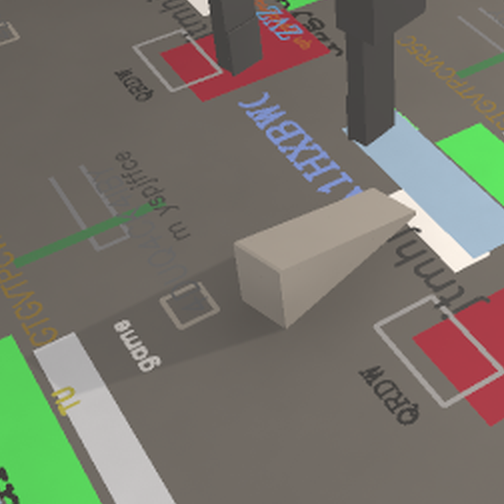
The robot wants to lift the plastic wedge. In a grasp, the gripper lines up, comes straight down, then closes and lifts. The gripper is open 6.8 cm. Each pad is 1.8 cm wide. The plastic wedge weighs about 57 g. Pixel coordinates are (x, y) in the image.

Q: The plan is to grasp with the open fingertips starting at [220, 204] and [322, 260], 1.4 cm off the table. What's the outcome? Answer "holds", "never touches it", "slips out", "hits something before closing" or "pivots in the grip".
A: hits something before closing
